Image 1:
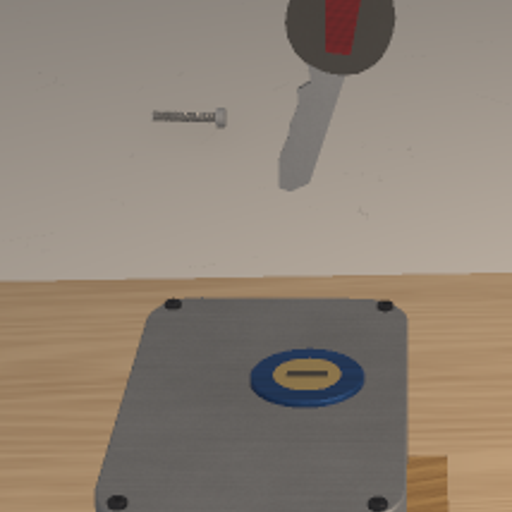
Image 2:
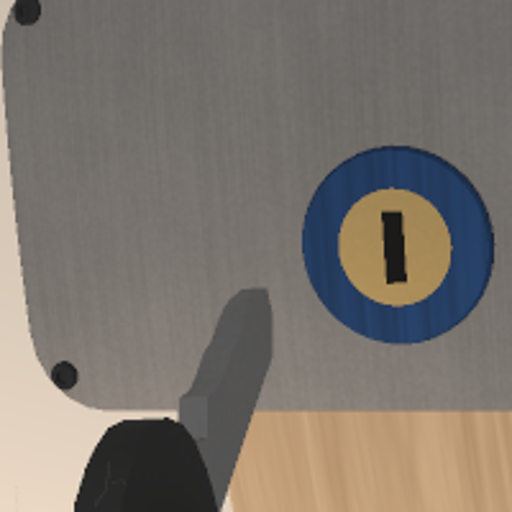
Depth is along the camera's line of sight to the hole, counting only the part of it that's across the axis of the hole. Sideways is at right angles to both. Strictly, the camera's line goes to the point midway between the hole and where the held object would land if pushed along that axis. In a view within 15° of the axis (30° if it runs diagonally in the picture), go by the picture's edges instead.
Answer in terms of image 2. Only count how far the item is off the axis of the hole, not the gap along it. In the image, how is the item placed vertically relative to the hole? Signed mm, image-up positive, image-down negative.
+3 mm

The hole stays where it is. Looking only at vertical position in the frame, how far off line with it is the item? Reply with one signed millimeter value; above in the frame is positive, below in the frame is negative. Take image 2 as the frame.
+3 mm

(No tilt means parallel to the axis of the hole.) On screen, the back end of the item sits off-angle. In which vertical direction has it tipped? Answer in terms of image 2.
Down
